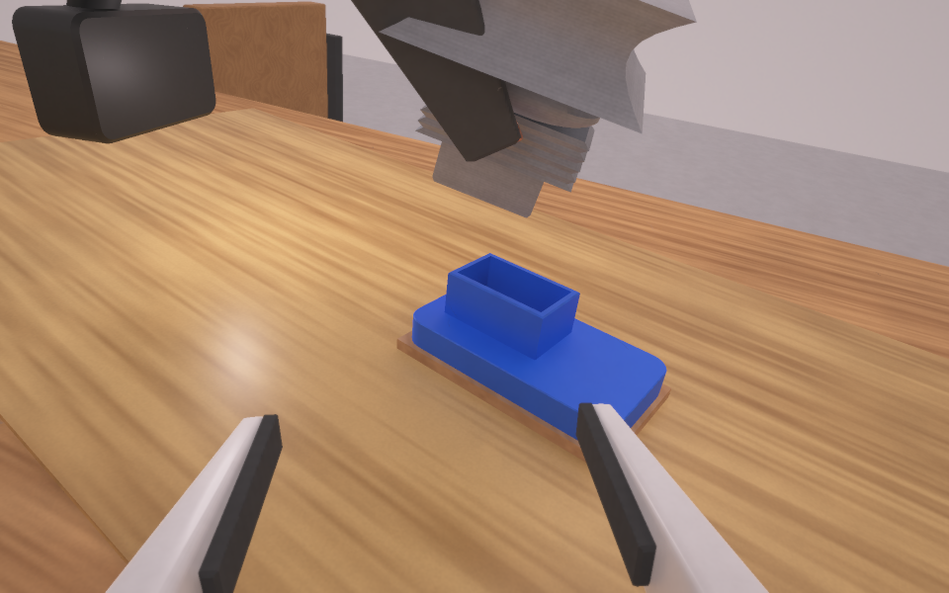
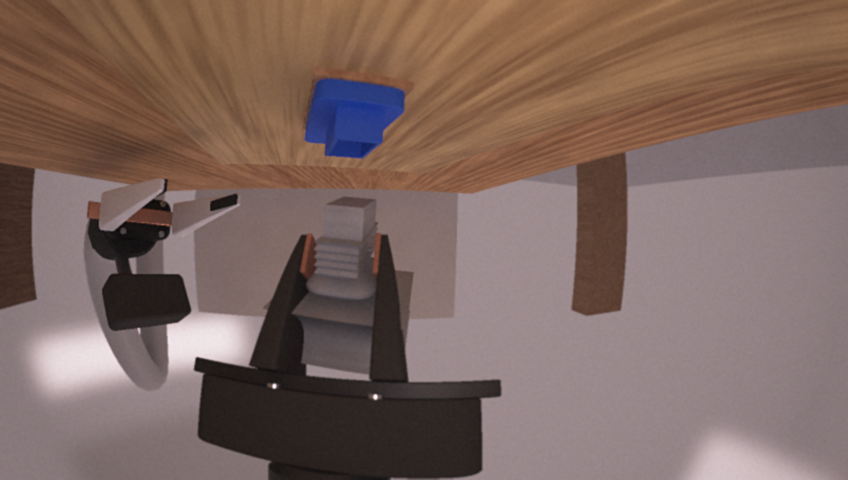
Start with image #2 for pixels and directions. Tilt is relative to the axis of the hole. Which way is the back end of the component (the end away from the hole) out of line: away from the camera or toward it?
Away from the camera
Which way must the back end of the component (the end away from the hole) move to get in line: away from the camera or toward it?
Toward it
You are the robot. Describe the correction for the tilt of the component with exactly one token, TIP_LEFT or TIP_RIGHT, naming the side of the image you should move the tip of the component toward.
TIP_LEFT
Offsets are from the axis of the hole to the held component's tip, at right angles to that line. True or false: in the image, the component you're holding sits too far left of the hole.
False
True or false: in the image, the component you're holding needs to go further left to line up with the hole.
True
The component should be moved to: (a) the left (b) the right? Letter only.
a
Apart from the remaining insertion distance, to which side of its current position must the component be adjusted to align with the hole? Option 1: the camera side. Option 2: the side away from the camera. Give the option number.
2
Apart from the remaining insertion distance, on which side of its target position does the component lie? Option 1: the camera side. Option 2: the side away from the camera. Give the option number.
1
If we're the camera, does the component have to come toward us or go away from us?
away from us
